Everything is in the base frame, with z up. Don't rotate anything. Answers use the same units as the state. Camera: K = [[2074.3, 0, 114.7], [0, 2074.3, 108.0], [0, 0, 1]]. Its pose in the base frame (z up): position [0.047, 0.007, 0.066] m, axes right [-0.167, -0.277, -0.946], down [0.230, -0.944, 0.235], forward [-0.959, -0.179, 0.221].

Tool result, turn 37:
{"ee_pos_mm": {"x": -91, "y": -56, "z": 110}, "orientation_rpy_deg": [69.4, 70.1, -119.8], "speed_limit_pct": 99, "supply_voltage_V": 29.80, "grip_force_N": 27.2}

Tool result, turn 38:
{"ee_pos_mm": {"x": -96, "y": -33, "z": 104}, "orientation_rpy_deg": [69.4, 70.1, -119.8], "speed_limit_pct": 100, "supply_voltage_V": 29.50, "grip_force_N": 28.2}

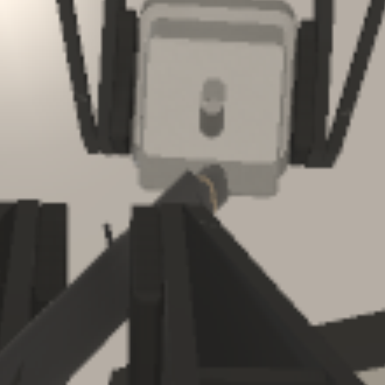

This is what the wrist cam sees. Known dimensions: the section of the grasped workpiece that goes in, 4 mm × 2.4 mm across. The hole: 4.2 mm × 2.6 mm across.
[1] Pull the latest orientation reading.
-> [69.4, 70.1, -119.8]
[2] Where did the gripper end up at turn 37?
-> {"x": -91, "y": -56, "z": 110}
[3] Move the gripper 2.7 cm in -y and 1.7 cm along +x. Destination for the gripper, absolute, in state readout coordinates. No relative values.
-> {"x": -79, "y": -60, "z": 104}
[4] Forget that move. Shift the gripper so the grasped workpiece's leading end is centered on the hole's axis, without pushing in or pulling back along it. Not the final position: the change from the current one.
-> {"x": 0, "y": 1, "z": 0}
